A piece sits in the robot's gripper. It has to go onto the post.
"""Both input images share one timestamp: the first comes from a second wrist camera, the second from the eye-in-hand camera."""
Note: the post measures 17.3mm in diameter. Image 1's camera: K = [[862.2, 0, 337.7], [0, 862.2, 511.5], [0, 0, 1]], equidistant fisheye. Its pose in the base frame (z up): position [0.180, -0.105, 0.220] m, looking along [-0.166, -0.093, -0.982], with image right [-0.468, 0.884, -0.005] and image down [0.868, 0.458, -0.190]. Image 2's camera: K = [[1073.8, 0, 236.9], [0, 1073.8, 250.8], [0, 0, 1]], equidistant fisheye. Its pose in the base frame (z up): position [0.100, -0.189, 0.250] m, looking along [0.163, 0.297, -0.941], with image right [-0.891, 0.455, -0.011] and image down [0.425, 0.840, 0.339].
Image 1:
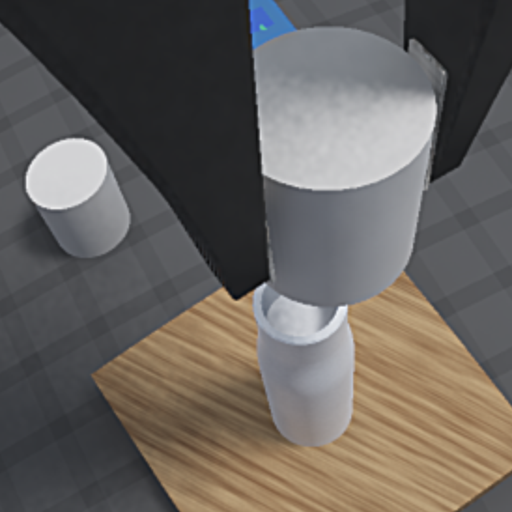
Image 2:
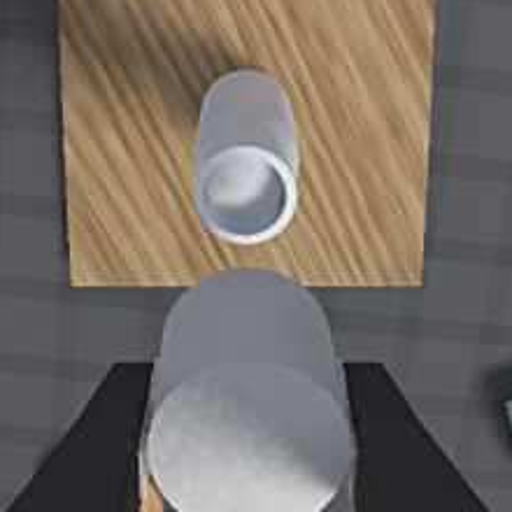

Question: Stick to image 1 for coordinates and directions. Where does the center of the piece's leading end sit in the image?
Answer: [329, 232]
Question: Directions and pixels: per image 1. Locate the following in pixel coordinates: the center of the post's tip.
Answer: [300, 300]
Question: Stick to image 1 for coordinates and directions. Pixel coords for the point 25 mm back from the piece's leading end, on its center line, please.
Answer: [328, 123]
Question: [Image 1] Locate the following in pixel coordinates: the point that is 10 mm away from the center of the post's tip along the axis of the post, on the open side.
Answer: [297, 276]
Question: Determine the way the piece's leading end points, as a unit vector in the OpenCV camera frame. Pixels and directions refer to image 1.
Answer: [-0.01, 0.20, 0.98]
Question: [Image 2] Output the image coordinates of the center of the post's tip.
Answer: [245, 196]
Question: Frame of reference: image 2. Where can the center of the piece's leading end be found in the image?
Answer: [246, 345]
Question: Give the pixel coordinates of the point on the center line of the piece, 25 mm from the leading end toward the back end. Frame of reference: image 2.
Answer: [248, 434]
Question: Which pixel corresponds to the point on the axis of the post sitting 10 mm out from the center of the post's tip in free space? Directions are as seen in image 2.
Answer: [245, 214]
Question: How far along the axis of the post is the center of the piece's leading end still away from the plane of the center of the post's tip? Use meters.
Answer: 0.039 m
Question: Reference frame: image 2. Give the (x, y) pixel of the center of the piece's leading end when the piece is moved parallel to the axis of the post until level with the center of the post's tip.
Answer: [247, 250]
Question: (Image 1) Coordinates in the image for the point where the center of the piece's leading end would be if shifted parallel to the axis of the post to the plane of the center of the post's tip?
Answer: [332, 339]
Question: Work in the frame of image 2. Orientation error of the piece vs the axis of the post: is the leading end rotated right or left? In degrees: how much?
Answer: Left, 1 deg
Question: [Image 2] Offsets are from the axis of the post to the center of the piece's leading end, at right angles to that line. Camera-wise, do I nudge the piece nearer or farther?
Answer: nearer
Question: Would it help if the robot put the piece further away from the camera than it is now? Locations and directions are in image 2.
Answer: No
